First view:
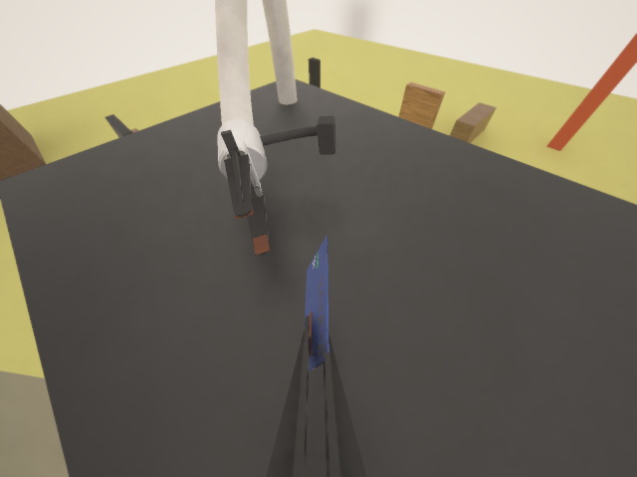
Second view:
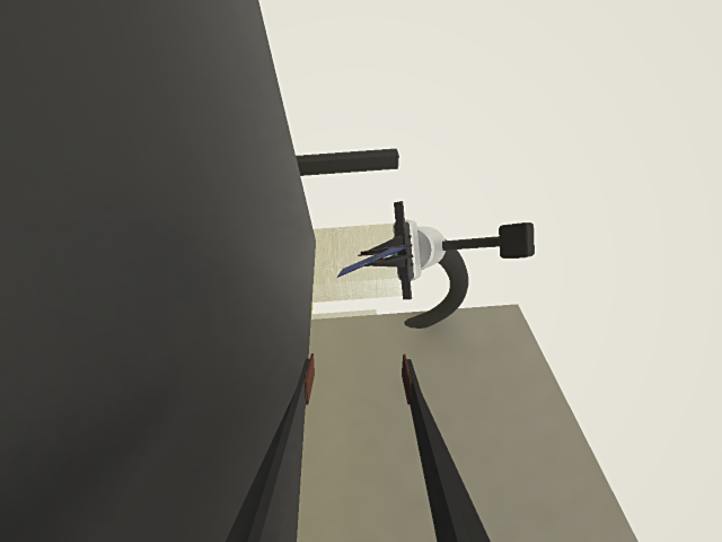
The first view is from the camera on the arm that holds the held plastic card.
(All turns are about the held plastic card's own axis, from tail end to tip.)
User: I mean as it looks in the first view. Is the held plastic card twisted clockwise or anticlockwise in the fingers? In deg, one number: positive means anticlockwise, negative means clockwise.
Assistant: -17
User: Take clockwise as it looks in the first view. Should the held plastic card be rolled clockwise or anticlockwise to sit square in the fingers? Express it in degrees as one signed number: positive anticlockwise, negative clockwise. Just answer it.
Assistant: 17
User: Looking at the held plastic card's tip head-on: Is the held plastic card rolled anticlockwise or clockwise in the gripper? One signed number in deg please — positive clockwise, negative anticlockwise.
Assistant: -17
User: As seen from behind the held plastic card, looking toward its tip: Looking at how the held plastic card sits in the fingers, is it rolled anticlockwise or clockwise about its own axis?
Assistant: clockwise
